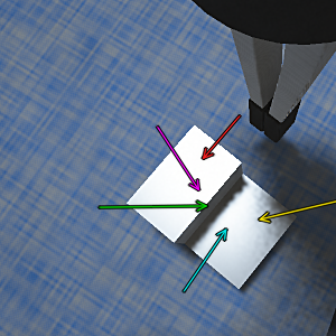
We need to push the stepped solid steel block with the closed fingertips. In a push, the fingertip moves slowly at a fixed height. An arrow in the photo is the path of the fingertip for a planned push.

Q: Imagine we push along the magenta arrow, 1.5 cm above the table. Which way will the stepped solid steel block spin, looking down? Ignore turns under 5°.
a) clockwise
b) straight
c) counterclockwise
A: b
